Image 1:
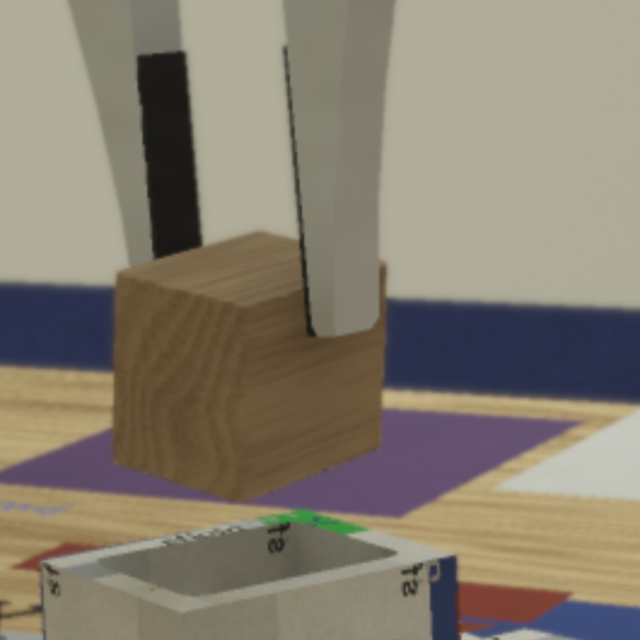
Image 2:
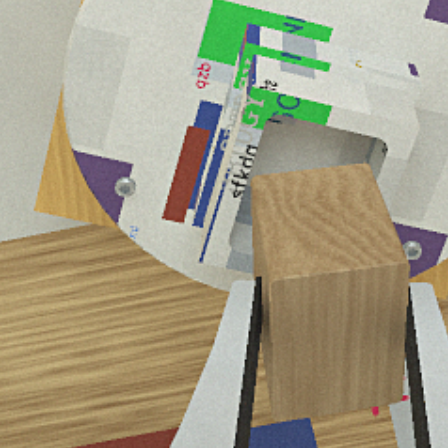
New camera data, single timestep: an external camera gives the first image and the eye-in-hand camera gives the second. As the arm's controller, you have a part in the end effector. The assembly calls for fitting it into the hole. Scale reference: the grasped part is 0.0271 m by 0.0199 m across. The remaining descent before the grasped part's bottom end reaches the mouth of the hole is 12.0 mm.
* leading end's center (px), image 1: (247, 455)
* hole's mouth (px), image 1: (245, 557)
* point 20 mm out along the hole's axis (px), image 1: (237, 388)
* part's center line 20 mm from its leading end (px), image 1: (252, 290)
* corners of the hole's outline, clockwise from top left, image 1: (86, 560), (294, 519), (407, 553), (191, 598)
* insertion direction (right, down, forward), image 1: [0.05, 1.00, 0.05]
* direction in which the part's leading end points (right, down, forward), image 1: [-0.01, 0.98, 0.18]
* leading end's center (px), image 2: (311, 234)
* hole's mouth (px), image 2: (306, 196)
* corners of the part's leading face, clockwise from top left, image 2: (250, 175), (370, 161), (366, 289), (254, 305)
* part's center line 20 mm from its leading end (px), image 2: (335, 328)
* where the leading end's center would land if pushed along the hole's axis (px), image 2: (308, 191)
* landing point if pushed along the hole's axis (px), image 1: (252, 555)
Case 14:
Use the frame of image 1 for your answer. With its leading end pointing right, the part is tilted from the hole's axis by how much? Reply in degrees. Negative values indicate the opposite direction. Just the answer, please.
-4.3
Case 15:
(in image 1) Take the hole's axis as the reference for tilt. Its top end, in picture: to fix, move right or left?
left
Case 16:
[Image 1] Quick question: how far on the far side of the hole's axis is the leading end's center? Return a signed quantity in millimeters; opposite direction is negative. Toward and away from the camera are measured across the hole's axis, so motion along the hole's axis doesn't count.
1
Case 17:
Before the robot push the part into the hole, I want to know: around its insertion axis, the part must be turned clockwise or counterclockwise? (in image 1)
Clockwise
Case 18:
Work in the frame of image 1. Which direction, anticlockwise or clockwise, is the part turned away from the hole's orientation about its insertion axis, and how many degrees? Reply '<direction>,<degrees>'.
anticlockwise,16.7
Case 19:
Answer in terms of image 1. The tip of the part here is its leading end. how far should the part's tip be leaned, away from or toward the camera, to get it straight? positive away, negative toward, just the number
-7.3°
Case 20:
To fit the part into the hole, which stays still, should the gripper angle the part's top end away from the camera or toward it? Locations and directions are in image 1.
Angle the top end 7.3 degrees away from the camera.
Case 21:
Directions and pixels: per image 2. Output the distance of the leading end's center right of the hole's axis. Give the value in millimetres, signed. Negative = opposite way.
0
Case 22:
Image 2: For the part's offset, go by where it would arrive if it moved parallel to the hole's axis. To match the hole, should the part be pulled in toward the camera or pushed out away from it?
Pushed out
